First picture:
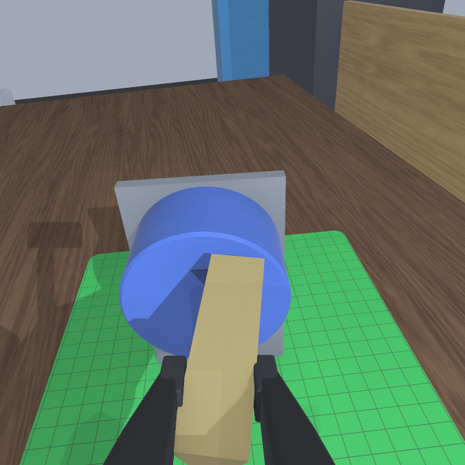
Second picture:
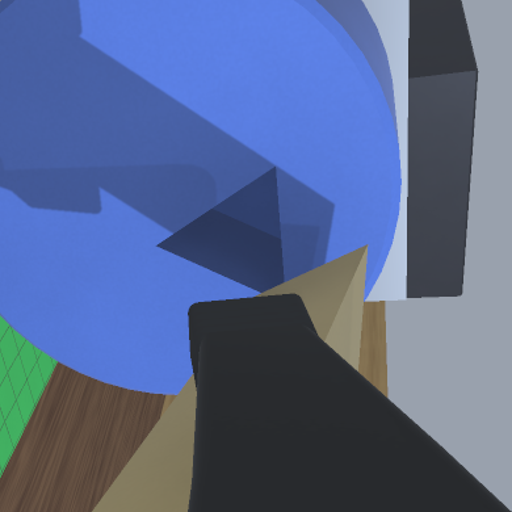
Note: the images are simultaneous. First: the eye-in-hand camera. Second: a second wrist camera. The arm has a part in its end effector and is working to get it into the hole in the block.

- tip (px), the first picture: (237, 266)
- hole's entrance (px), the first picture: (219, 280)
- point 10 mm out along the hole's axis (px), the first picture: (219, 293)
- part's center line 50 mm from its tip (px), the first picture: (224, 356)
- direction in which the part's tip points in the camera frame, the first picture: [0.11, -0.66, 0.75]
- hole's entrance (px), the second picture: (237, 240)
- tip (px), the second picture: (322, 306)
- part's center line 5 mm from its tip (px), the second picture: (318, 315)
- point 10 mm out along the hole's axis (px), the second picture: (231, 262)
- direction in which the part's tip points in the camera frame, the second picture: [0.41, -0.40, 0.82]
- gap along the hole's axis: 10.0 mm
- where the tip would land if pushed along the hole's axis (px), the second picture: (325, 282)
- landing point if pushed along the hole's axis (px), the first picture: (236, 254)
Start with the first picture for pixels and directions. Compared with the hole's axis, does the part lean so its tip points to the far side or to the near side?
near side
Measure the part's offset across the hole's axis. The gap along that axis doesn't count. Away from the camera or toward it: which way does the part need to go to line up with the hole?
away
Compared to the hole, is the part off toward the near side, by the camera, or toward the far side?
Toward the near side, 17.0 mm.
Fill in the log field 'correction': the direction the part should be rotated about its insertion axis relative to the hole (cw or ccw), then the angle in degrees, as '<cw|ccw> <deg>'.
ccw 5
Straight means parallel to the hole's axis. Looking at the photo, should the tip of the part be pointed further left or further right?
It should be pointed further left.
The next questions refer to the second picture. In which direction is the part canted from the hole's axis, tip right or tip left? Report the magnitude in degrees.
right, 9°
